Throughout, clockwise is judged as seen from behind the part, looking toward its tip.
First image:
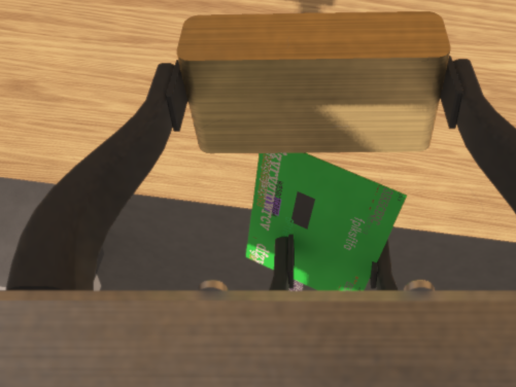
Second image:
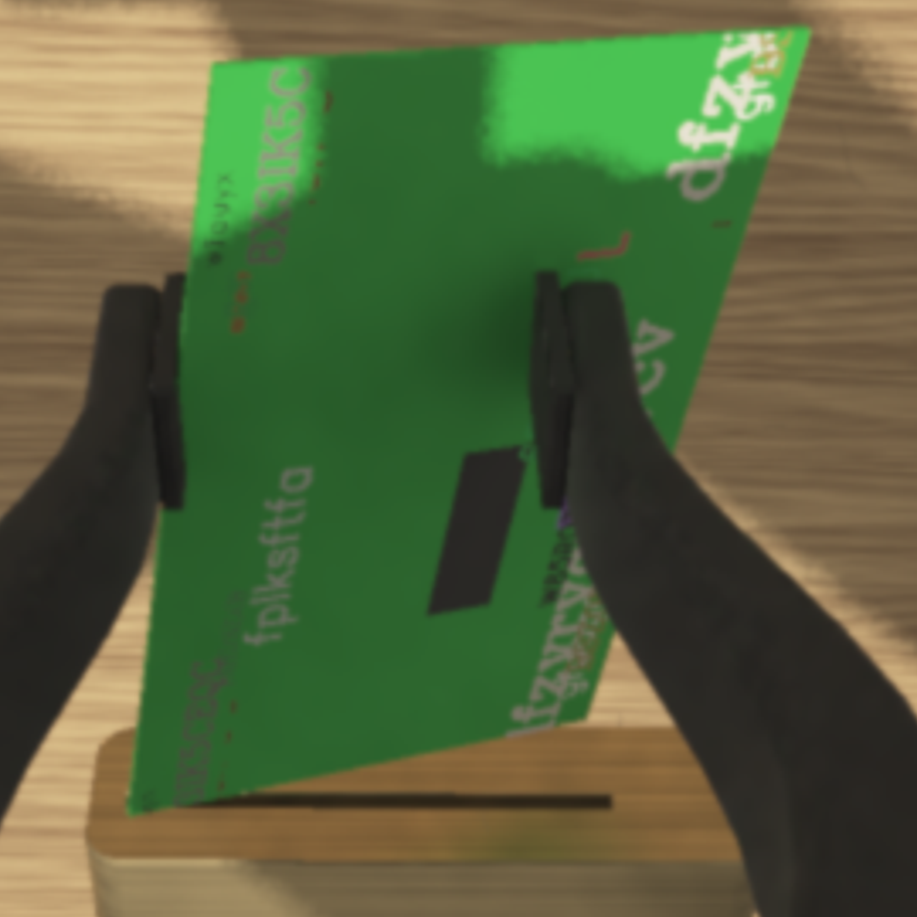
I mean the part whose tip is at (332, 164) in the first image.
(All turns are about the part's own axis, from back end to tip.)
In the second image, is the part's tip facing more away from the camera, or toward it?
away
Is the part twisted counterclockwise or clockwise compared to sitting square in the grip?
counterclockwise
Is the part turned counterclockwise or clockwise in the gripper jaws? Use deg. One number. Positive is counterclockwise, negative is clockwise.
22.5
